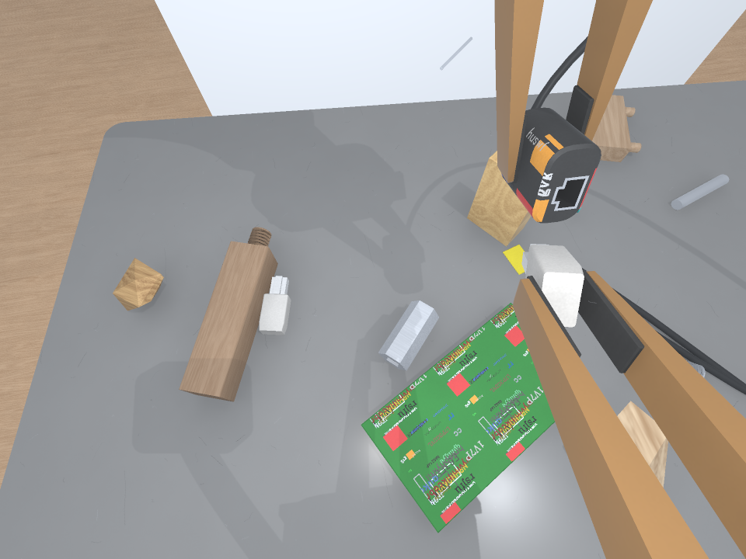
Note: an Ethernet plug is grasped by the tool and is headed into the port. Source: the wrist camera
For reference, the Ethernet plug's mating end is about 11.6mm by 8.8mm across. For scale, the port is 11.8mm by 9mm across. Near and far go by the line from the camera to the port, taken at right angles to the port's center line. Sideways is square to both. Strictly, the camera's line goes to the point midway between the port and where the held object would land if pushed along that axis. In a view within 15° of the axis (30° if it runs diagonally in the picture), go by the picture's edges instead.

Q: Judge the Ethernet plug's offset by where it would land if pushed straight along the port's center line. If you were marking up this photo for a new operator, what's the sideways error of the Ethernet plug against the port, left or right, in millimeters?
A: Left, 22.8 mm
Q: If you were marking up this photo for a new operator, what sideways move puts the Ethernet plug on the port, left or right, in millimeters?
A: Right, 22.8 mm
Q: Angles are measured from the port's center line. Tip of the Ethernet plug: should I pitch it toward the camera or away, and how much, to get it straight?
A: Toward, 33°
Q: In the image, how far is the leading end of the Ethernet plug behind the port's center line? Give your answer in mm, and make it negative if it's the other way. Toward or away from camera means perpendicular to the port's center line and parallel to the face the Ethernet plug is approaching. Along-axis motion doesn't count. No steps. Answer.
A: 9.2
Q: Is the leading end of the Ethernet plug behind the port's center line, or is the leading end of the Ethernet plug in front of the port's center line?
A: Behind
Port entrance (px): (571, 193)
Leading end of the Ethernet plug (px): (537, 258)
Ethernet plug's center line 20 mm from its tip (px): (546, 274)
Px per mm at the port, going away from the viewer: 1.9
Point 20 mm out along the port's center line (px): (601, 226)
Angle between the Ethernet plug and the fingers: 31°
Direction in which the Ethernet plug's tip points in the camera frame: [0.25, -0.33, 0.91]
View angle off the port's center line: 46°
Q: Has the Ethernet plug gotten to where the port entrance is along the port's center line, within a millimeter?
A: No
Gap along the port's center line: 9.2 mm
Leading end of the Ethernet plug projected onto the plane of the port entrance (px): (527, 243)
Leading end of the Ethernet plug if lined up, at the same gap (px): (584, 207)
